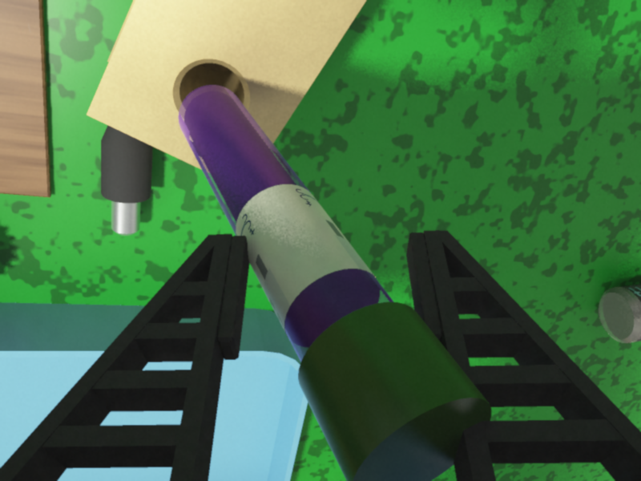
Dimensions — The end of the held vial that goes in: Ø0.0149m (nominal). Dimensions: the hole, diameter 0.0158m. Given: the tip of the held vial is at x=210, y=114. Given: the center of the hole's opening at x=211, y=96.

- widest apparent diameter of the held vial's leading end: 58 px
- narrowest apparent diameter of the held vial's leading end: 53 px
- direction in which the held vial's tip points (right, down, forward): [-0.41, -0.58, 0.70]
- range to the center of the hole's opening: 13.5 cm
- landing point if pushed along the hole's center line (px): x=211, y=98
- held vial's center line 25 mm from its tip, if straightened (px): x=203, y=168

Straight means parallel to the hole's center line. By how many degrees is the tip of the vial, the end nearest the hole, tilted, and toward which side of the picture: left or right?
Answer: 17° to the left

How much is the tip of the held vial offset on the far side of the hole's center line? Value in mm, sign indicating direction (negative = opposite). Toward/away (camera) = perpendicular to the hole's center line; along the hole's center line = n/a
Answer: 0

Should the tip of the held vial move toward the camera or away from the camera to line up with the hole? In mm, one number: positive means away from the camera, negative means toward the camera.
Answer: 0
